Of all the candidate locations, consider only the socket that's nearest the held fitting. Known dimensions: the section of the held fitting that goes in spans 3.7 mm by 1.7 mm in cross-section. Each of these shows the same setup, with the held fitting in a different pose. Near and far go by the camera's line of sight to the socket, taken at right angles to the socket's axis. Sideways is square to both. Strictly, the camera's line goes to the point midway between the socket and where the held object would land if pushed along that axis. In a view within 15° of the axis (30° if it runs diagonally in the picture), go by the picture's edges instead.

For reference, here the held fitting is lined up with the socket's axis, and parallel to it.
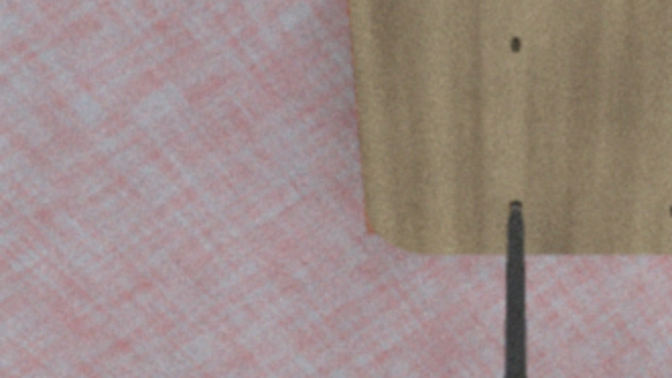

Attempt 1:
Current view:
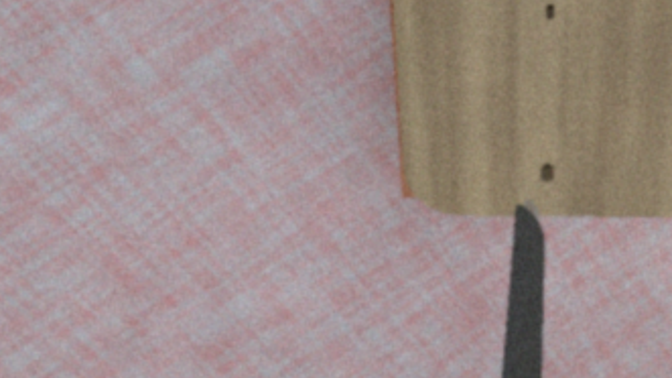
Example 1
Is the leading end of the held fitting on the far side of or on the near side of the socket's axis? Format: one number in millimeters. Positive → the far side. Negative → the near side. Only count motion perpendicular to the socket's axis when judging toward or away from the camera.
2

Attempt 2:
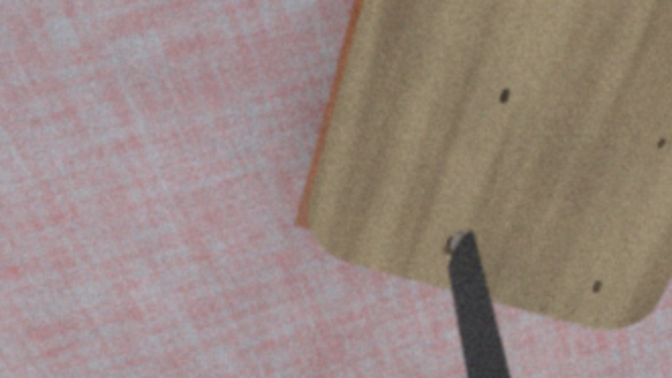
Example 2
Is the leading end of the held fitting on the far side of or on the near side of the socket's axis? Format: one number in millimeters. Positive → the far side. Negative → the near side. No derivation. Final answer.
-4

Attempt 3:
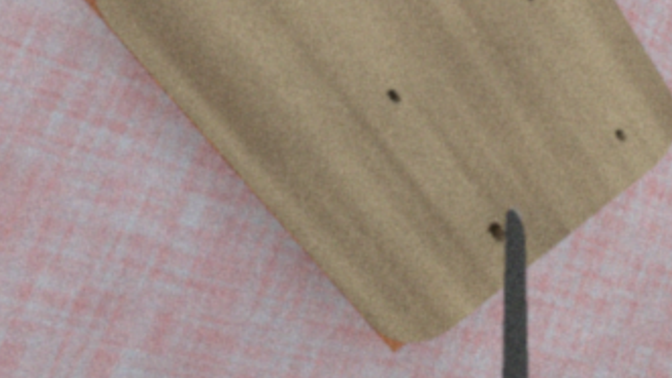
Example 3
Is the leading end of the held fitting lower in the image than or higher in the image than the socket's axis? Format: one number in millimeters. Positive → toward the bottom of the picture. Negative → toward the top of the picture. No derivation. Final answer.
-3

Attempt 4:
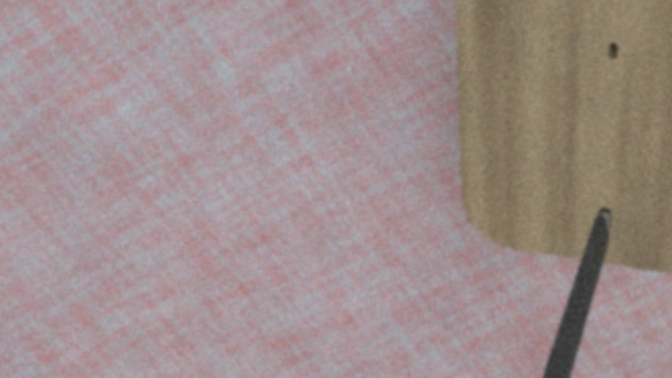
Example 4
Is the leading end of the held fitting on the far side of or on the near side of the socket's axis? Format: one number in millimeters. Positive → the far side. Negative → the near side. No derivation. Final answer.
0

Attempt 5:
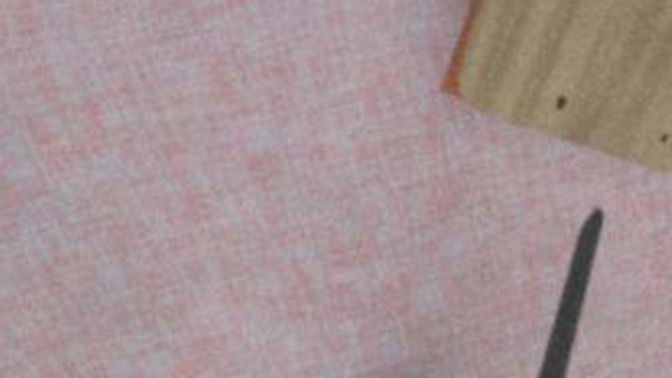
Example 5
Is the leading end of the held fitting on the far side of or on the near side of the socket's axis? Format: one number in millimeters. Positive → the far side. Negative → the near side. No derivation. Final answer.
-9

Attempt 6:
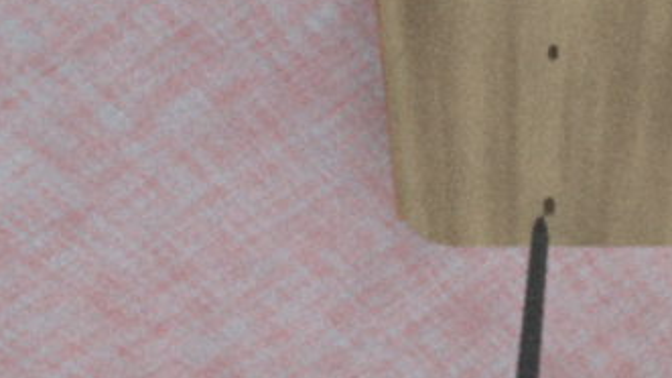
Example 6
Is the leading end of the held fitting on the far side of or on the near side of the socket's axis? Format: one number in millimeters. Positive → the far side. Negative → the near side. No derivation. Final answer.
3

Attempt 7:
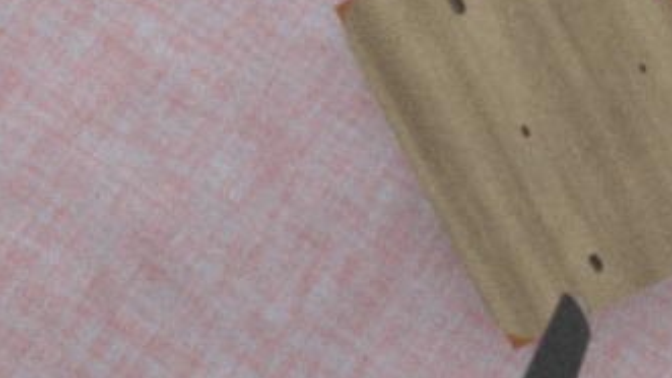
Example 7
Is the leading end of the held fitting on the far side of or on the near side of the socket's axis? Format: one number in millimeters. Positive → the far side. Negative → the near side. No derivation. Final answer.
0
